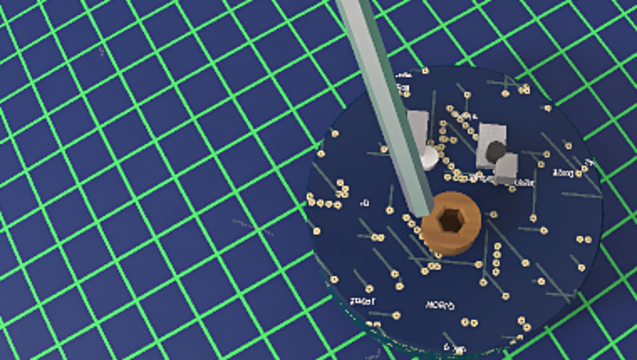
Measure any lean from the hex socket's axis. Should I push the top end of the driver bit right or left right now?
Right
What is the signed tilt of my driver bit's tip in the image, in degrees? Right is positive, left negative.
24°
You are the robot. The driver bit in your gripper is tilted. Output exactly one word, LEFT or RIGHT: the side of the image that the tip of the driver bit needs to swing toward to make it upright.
LEFT
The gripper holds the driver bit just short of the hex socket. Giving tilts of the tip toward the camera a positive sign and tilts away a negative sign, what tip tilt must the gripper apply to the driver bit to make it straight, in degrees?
-25°
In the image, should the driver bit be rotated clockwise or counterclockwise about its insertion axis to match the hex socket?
clockwise
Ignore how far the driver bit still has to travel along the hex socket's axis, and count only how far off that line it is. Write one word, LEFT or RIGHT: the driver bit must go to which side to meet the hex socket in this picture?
RIGHT
